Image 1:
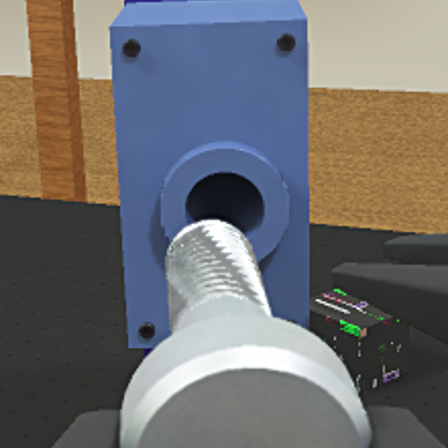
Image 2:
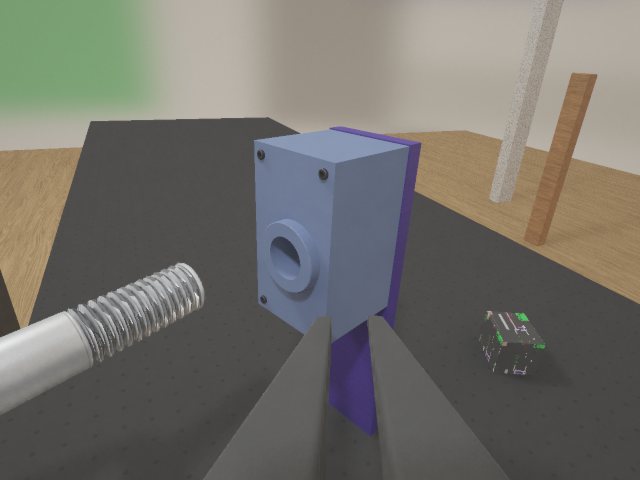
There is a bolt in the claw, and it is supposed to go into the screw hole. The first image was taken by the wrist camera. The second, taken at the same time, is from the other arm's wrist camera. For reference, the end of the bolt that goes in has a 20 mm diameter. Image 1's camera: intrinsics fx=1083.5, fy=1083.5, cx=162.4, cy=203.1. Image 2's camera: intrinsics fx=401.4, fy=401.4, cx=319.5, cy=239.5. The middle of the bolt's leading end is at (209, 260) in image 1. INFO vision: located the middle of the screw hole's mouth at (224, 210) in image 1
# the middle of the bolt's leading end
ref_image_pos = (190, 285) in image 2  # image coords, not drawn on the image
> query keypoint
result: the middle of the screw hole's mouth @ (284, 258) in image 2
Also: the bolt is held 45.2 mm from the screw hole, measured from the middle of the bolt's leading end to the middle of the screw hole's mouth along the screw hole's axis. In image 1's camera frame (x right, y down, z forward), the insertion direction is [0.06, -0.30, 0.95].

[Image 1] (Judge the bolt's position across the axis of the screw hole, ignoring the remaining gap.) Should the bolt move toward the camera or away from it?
away
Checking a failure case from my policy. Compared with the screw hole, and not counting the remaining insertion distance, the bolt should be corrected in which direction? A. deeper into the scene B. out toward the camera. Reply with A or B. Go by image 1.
A
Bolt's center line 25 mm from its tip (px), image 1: (218, 306)
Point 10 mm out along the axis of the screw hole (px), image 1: (224, 222)
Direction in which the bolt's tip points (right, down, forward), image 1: [-0.03, -0.32, 0.95]
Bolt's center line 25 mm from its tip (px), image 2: (127, 315)
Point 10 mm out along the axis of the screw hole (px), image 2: (267, 265)
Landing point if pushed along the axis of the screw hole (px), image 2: (280, 250)
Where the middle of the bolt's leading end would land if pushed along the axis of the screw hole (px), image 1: (212, 200)
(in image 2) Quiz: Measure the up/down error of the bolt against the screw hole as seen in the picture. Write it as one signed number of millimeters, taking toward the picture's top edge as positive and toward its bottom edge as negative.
+4.0 mm
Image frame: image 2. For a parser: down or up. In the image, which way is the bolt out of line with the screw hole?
up
